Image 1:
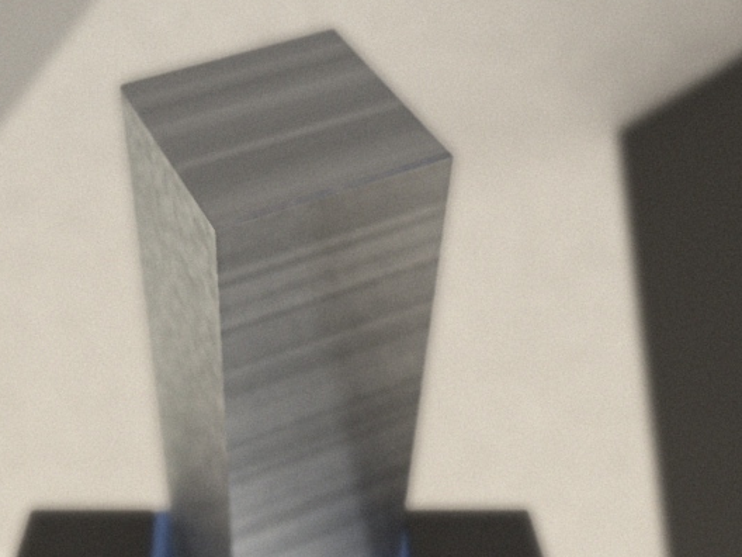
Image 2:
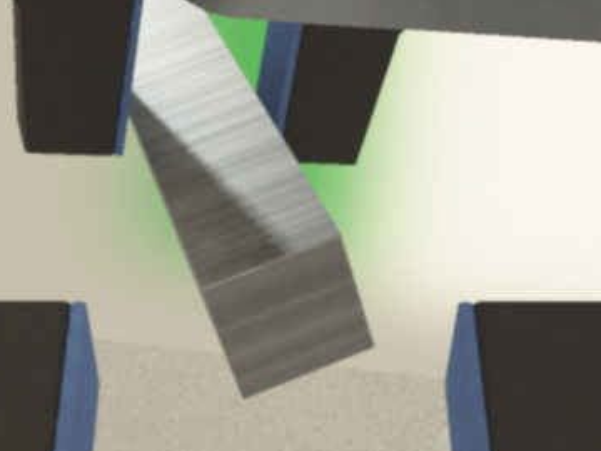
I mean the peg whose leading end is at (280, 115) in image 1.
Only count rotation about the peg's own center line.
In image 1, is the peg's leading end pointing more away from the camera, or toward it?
Toward

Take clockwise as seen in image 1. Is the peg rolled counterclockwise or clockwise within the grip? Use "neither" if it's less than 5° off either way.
Counterclockwise

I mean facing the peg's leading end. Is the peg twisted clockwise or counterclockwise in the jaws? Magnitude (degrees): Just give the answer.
25.6° counterclockwise
